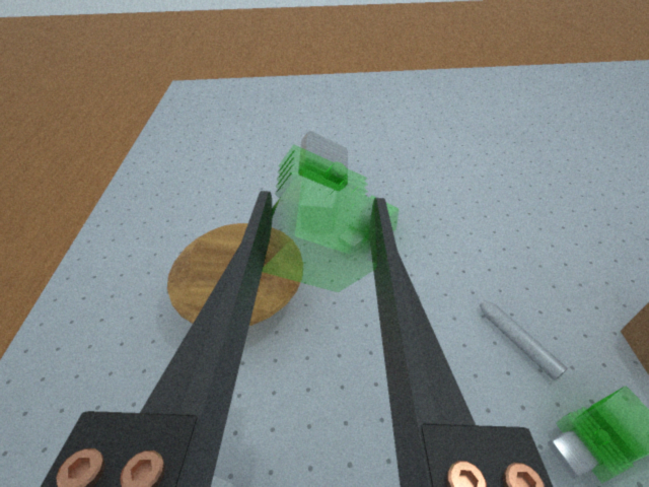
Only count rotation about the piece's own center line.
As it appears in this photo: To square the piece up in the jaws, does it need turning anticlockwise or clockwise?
Anticlockwise
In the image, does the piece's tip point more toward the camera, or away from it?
Away
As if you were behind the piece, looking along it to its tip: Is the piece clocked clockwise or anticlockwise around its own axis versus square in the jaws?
Clockwise
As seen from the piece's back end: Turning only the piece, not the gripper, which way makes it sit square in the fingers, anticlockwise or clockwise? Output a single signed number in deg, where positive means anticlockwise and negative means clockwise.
28.5
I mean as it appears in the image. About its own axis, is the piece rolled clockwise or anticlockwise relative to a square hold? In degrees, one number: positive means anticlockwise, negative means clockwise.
-28.5
